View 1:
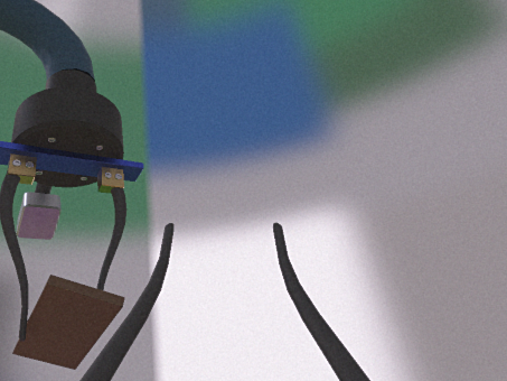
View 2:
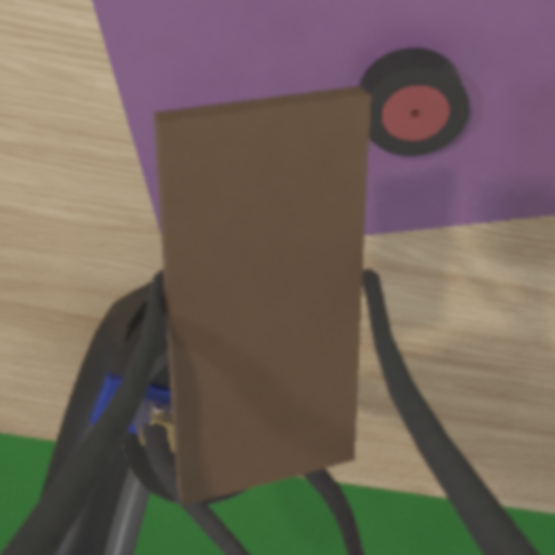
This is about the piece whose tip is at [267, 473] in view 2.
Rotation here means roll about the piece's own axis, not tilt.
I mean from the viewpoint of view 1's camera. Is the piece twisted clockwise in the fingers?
Yes
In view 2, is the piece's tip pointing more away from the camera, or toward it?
Away
